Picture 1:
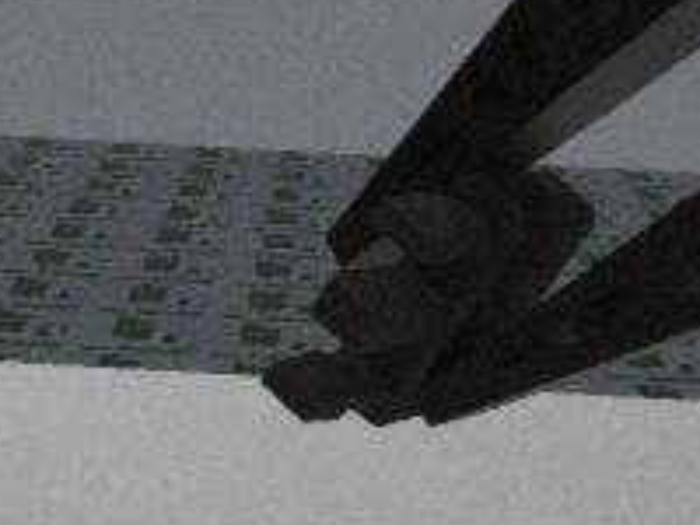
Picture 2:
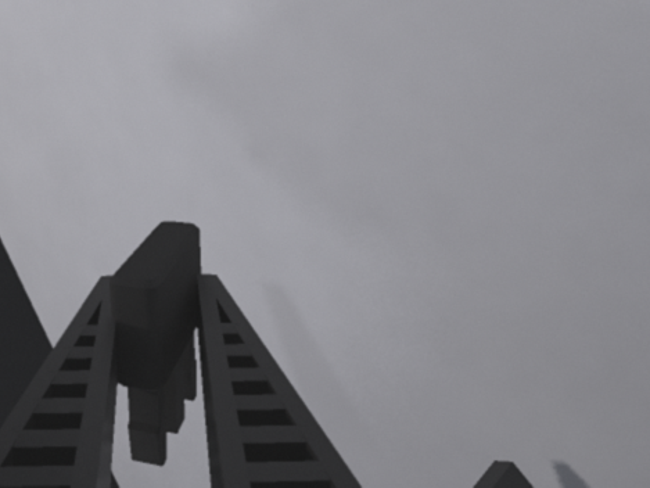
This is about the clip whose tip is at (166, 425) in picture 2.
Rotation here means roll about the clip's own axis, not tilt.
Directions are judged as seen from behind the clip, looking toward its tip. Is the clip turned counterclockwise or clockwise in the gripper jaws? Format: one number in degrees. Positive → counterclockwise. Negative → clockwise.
-20
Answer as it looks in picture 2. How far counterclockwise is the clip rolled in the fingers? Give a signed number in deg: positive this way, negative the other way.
-20
